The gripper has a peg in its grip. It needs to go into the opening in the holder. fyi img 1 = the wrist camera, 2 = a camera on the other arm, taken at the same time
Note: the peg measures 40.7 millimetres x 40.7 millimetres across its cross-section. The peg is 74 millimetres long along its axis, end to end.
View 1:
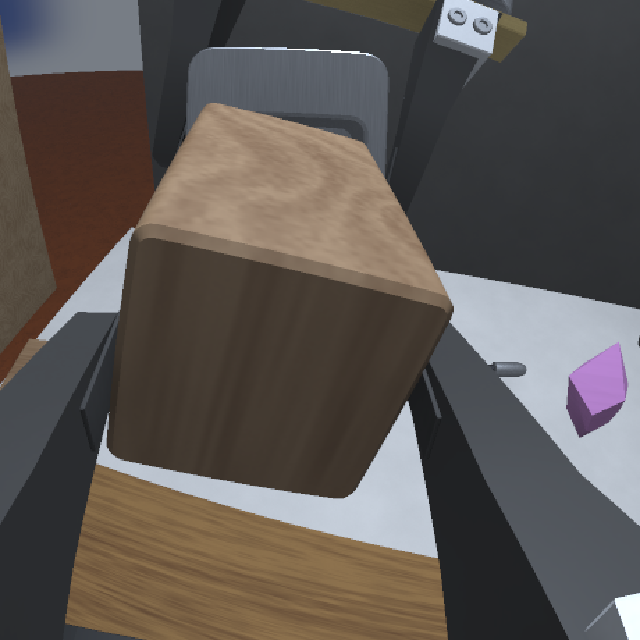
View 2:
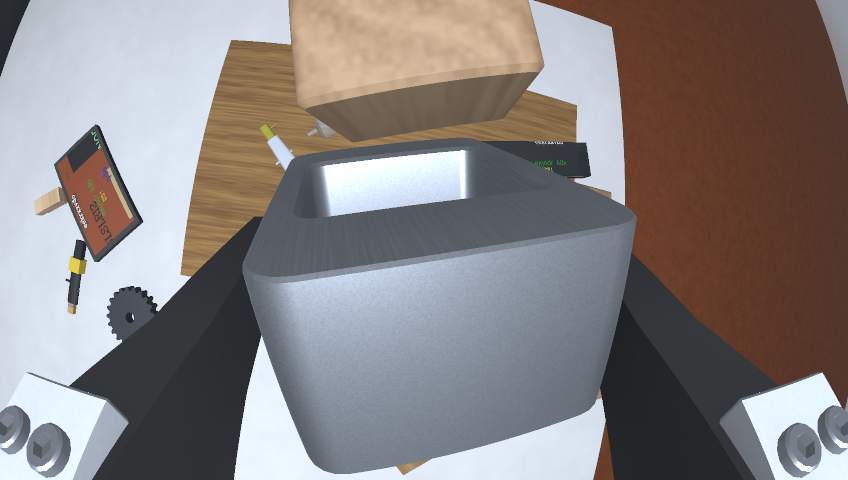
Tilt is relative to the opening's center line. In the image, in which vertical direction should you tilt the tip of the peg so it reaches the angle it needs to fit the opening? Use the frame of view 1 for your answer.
Down
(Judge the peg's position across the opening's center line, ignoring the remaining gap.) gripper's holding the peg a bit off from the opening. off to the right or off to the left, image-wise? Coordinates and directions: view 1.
to the left
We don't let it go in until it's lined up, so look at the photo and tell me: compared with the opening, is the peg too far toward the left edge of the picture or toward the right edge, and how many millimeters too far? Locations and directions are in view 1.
Toward the left edge, 4 mm
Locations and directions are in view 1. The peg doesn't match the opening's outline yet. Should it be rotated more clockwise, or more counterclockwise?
It should be rotated more counterclockwise.
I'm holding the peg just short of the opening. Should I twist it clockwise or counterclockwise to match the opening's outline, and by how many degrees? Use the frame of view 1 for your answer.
Counterclockwise, 13 degrees.
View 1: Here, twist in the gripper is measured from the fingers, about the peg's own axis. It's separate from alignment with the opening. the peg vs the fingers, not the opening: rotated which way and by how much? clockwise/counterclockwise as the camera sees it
clockwise, 13°
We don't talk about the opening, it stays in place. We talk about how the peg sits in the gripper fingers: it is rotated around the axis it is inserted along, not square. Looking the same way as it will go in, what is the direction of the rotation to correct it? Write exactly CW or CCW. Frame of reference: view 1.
CCW
